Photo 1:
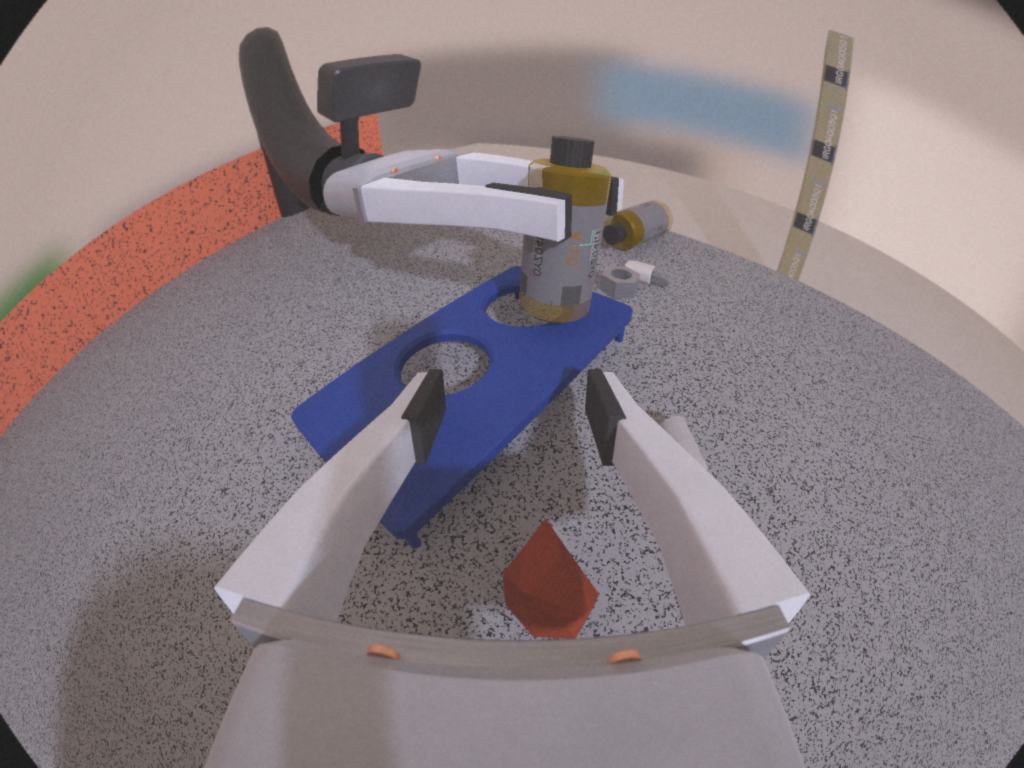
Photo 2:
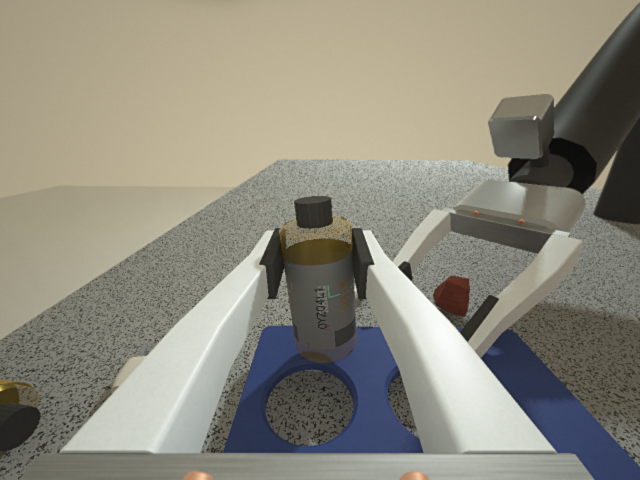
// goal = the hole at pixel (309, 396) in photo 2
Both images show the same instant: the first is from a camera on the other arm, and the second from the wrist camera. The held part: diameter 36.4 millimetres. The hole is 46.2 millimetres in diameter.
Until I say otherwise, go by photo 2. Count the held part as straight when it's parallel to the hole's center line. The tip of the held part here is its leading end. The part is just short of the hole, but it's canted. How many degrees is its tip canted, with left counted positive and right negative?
-5°
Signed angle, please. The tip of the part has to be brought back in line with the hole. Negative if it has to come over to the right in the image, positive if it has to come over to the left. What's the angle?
5°
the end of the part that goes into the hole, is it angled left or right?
right
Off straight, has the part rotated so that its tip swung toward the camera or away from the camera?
Toward the camera
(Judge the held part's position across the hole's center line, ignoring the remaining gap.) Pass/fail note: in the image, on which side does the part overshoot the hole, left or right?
Right
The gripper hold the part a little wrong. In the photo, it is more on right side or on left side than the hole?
Right side
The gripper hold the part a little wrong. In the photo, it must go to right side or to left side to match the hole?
Left side
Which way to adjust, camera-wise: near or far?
Near.
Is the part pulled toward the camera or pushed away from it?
pushed
